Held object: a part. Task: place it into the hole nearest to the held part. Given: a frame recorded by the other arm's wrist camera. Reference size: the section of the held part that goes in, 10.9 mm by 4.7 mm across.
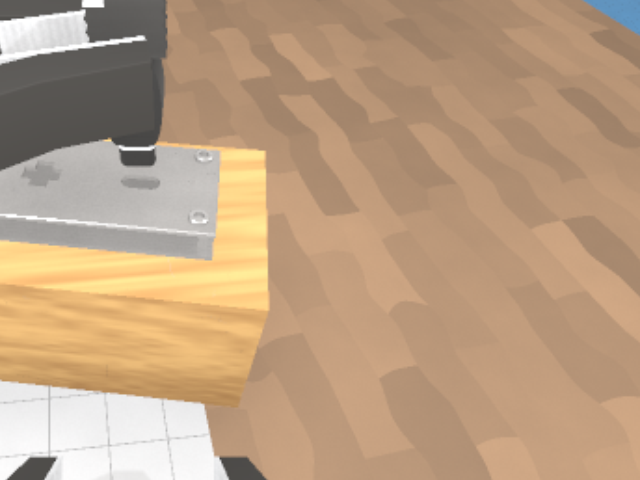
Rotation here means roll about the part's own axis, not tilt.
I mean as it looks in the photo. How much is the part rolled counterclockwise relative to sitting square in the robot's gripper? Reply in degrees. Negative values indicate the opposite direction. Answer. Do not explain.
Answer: -14
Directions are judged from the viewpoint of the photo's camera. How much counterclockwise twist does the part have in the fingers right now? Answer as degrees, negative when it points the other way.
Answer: -14
